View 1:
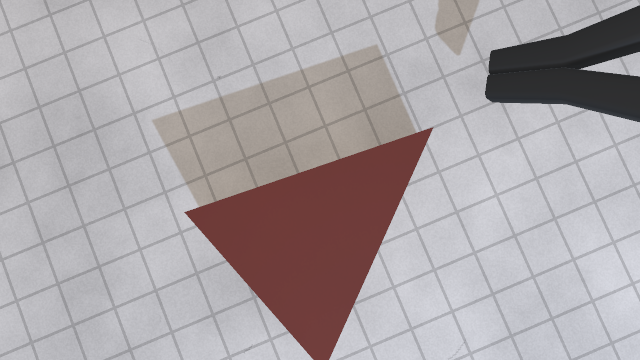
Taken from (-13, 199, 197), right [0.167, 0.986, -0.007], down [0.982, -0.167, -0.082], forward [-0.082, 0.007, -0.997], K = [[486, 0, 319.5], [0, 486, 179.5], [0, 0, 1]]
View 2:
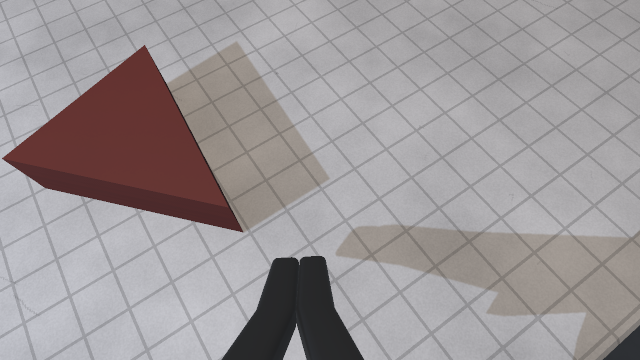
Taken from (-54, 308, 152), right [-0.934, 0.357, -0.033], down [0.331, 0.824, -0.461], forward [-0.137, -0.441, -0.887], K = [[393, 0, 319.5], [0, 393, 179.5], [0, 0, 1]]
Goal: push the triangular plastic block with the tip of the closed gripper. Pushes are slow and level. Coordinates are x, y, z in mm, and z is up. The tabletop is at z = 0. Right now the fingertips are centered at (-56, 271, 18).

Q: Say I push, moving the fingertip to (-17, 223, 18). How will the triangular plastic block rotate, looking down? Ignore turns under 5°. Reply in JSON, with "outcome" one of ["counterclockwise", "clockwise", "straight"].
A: {"outcome": "counterclockwise"}

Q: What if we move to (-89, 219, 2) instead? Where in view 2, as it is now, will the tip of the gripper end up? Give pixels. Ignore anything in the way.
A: (333, 144)

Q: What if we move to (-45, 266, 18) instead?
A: (266, 266)

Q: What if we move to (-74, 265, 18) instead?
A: (343, 235)

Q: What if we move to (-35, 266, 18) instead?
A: (239, 276)
